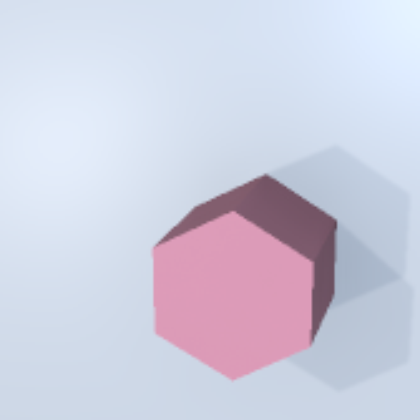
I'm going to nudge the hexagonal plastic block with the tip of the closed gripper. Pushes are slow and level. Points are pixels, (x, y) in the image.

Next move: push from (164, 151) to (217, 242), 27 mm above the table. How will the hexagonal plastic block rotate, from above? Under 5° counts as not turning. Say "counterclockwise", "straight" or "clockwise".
straight
